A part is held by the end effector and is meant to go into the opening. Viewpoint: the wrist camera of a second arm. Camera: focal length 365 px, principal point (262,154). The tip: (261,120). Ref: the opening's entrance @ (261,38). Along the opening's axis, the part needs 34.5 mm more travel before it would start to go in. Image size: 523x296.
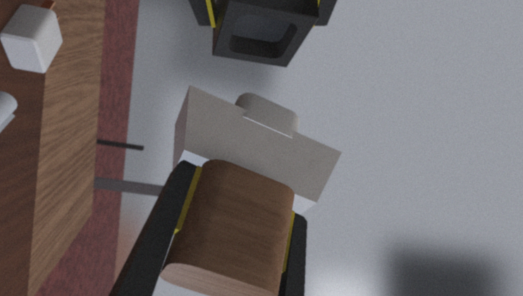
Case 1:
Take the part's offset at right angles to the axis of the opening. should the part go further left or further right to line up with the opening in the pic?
further right
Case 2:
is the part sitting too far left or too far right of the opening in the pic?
too far left
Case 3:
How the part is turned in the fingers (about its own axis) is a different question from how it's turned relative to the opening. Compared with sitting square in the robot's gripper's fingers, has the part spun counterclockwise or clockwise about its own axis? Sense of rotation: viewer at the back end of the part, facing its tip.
Counterclockwise
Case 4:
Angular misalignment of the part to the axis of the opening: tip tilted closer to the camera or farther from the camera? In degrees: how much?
Farther, 16°
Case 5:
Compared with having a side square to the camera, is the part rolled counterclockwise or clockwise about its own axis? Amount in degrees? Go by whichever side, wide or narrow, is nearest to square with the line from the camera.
Clockwise, 13°
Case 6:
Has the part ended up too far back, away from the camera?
Yes
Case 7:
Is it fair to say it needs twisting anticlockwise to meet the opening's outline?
Yes
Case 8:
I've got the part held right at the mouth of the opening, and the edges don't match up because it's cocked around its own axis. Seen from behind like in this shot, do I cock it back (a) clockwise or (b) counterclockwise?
b
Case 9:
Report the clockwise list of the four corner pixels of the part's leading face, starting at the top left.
(244,89), (301,115), (275,146), (224,124)
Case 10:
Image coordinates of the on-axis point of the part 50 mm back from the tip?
(227,248)
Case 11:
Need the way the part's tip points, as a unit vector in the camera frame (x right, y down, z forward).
[0.20, -0.80, 0.57]
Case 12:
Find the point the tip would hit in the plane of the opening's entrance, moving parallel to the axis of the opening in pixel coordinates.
(259,41)
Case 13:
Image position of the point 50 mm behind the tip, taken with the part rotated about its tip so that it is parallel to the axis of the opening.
(263,260)
